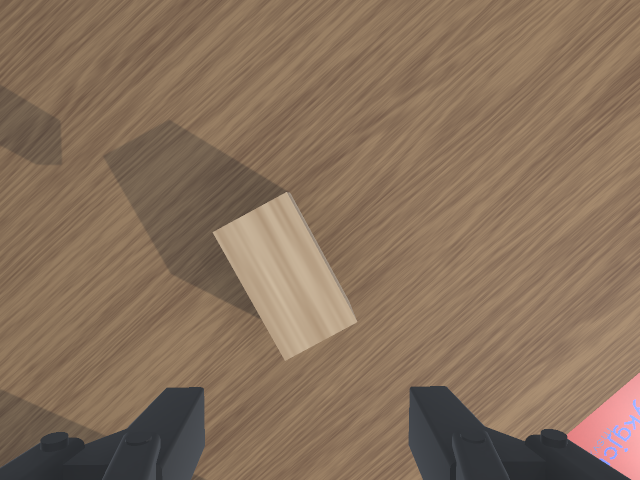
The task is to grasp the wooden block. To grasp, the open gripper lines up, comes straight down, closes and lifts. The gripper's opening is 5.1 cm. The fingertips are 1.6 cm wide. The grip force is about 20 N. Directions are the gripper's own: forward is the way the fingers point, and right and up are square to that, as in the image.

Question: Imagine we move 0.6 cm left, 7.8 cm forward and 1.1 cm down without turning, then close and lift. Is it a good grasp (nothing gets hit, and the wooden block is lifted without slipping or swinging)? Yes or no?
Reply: No

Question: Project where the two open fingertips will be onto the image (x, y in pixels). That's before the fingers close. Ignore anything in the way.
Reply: (230, 359) and (355, 358)

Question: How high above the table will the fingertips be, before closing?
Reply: 1.6 cm

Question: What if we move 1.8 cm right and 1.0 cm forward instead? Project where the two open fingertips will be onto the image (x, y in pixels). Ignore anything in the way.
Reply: (278, 401) and (466, 400)

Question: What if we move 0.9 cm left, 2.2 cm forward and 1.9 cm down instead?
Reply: (191, 448) and (364, 447)

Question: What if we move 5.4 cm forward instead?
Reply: (235, 351) and (378, 350)

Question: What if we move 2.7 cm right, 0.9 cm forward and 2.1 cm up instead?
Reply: (313, 326) and (505, 326)
